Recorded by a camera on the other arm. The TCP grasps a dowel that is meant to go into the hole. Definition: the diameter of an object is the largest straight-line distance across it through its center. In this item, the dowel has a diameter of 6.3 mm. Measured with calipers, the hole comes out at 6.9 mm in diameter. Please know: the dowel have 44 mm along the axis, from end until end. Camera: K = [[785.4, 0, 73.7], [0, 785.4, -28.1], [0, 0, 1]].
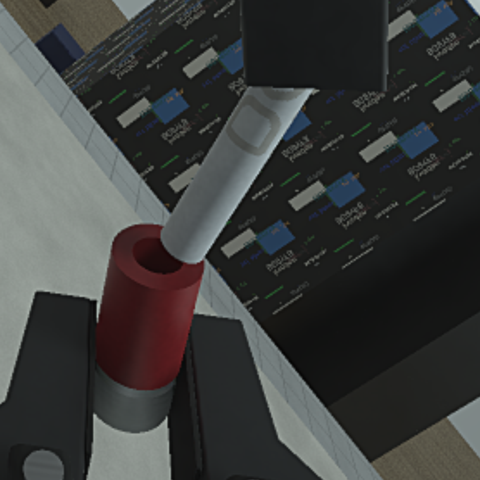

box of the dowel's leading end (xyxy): [160, 224, 204, 263]
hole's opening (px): (158, 255)
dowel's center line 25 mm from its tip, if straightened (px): (221, 76)
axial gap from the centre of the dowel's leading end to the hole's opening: 0.29 cm
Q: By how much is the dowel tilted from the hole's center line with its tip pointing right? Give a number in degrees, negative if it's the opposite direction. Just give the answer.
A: -15.0
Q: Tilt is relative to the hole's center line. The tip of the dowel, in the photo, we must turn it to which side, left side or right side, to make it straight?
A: right
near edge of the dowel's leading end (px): (179, 259)
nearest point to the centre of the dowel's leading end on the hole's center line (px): (161, 237)
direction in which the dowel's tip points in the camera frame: [-0.37, 0.83, 0.42]
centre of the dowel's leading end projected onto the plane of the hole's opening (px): (178, 261)
